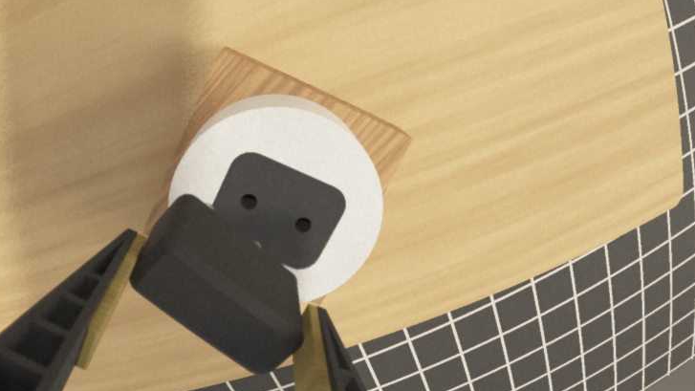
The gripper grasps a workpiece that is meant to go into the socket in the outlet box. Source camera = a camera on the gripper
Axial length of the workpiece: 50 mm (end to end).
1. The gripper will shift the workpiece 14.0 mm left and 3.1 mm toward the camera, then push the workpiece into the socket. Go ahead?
No. That move goes the wrong way. Twist the workpiece 17° counterclockwise, as seen from its tail end. Move the workpiece 14.0 mm right and 3.1 mm toward the camera. Then push it straight in.
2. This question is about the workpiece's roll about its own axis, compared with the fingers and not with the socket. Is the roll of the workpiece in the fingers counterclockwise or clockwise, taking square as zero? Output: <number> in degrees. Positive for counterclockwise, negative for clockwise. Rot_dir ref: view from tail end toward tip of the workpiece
-17
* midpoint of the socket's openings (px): (276, 213)
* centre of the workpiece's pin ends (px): (230, 227)
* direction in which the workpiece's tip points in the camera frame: [0.00, -0.25, 0.97]
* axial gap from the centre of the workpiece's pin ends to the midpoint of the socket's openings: 5.8 mm
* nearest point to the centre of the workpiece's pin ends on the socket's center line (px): (276, 220)
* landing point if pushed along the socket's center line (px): (231, 220)
